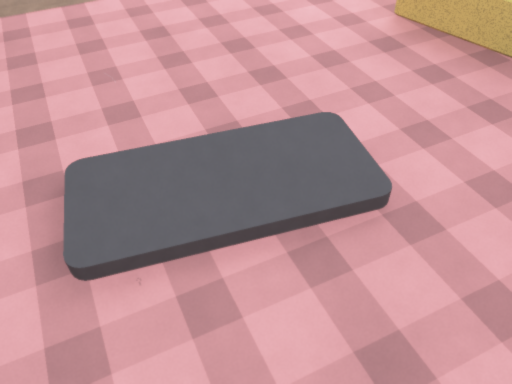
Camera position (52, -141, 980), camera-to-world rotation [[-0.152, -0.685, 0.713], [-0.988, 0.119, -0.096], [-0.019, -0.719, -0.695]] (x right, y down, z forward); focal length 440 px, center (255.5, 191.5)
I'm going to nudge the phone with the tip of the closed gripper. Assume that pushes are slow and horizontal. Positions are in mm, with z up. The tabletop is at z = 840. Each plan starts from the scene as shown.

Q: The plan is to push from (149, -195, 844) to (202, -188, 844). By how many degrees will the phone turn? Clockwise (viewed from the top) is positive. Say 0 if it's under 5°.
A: -23

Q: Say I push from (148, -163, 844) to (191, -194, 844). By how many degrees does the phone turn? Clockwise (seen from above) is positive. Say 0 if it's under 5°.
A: -19

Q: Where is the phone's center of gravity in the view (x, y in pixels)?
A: (224, 182)
